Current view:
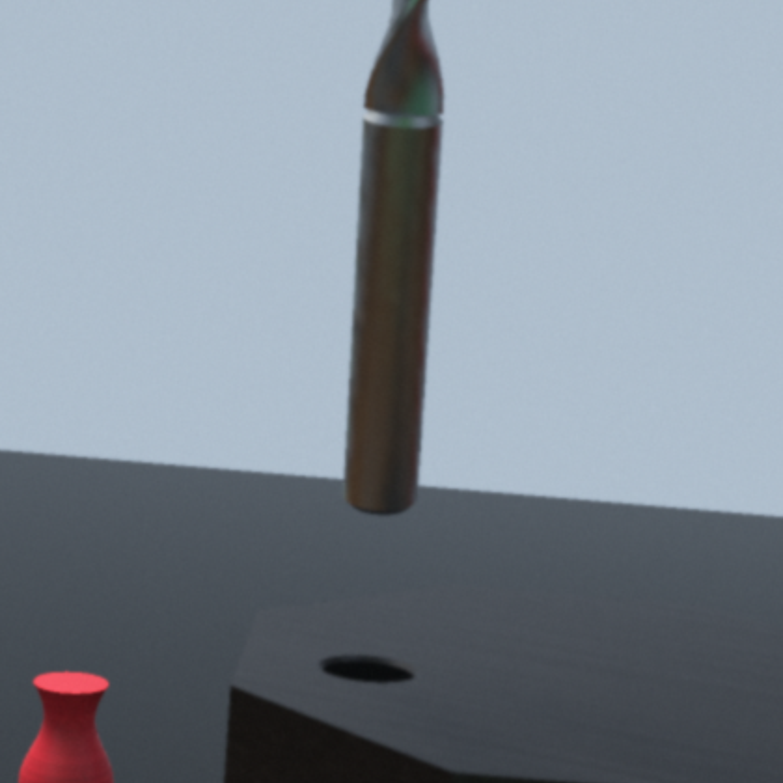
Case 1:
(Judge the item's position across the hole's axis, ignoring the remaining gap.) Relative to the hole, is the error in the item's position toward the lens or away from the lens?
Away from the lens
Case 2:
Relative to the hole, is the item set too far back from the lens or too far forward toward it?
Too far back from the lens, 3.2 mm.
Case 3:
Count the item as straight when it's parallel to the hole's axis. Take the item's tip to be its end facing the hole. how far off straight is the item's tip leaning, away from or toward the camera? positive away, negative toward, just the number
+11°
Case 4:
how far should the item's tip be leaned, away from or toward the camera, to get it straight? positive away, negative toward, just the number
-11°
